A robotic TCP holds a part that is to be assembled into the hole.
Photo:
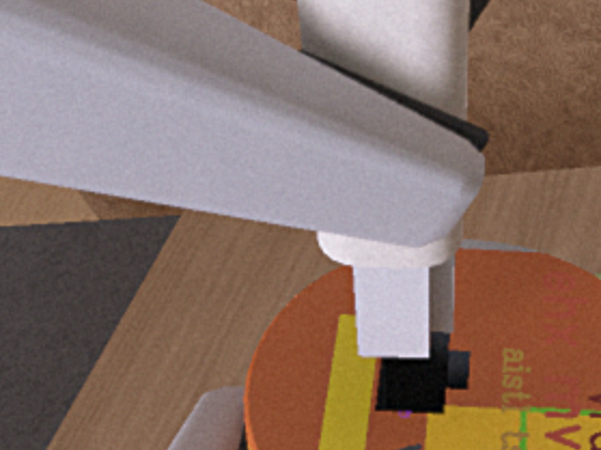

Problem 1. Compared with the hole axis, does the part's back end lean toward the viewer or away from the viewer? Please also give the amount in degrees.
1 deg toward

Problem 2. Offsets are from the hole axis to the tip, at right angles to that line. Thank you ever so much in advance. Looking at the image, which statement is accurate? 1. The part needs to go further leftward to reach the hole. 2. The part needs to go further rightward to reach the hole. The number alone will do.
2

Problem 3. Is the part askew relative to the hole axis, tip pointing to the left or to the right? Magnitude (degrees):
1 deg right

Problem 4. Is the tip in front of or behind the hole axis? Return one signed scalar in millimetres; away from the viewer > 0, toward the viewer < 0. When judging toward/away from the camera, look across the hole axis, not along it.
+0.6

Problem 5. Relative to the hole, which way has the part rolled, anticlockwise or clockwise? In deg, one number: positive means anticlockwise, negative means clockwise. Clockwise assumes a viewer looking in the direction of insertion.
+1
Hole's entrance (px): (413, 367)
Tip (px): (397, 313)
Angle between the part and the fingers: 63 deg
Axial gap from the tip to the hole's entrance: 7.3 mm
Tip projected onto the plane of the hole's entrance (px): (397, 362)
